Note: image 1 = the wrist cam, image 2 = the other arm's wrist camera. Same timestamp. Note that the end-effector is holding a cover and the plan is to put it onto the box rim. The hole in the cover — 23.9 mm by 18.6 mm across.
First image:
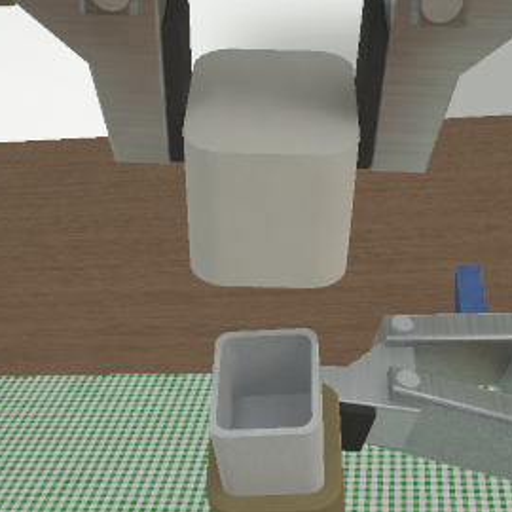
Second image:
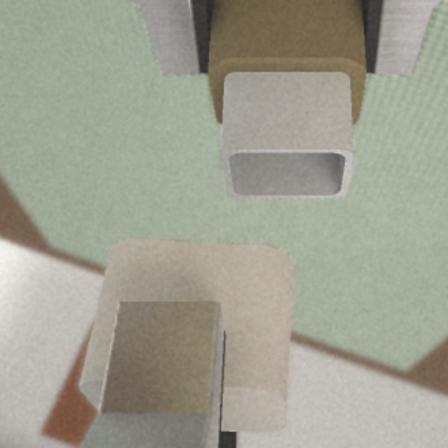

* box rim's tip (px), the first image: [265, 380]
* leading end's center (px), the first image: [269, 229]
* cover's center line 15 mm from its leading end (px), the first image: [271, 139]
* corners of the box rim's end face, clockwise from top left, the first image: [216, 332], [317, 327], [319, 433], [207, 437]
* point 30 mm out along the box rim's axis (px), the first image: [243, 230]
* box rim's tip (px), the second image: [287, 175]
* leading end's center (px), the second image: [206, 275]
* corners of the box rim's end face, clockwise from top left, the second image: [219, 149], [355, 149], [346, 197], [227, 197]
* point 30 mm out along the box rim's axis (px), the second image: [287, 344]
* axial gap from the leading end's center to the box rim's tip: 19 mm
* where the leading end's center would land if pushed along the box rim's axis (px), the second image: [212, 168]
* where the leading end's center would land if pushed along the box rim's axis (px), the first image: [280, 321]
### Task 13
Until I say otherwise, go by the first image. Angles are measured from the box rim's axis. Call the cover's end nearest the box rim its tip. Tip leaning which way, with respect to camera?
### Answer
Toward the camera.
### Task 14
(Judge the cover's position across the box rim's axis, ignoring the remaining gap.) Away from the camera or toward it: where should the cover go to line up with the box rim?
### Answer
Toward it
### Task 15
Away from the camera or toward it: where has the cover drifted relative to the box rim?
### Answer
Away from it
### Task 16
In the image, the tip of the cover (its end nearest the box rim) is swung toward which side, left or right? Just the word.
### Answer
left
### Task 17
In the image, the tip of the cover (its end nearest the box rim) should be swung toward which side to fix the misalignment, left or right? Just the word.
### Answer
right
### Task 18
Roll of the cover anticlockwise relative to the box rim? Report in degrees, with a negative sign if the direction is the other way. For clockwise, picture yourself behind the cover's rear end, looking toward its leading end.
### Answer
0
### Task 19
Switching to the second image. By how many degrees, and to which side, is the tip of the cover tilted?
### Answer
4° to the right
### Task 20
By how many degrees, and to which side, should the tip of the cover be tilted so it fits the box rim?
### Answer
4° to the left
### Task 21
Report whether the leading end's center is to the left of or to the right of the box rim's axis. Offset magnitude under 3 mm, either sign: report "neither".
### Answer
left
